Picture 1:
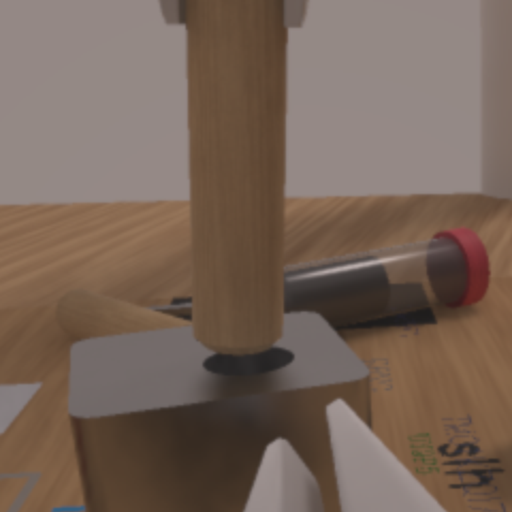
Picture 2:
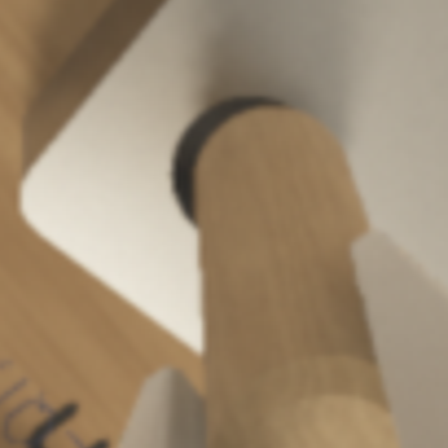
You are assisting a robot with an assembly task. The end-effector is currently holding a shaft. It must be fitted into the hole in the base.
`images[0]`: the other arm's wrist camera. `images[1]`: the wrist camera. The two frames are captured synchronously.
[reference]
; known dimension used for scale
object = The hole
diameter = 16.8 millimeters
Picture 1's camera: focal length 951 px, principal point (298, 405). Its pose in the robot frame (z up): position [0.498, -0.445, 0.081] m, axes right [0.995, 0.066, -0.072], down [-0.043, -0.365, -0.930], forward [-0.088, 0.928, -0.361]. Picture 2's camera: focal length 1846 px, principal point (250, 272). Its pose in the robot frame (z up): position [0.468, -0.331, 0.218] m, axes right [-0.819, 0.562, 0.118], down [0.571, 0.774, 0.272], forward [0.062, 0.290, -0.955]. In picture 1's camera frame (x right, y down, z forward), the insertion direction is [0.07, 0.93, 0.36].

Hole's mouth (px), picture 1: (248, 360)
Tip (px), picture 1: (237, 344)
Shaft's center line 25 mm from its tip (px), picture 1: (237, 205)
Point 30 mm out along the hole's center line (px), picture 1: (232, 193)
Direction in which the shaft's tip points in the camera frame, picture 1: [-0.02, 0.93, 0.37]
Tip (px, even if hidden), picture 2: (271, 177)
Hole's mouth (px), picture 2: (248, 173)
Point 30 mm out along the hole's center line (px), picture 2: (286, 245)
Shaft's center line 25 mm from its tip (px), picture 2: (286, 251)
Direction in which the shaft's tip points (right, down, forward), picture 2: [-0.04, -0.32, 0.95]
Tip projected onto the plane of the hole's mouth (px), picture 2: (268, 172)
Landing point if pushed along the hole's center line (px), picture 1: (239, 358)

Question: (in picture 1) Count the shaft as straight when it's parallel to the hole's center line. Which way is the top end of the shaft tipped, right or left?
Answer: It's tipped right.

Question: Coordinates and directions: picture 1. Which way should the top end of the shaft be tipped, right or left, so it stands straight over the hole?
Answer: It should be tipped left.

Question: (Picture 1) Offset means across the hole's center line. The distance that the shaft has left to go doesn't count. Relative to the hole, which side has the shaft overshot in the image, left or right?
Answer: Left

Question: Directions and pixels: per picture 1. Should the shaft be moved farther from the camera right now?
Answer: No

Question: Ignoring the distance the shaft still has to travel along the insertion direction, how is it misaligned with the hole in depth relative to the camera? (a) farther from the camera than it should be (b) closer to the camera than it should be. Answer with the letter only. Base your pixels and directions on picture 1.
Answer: a
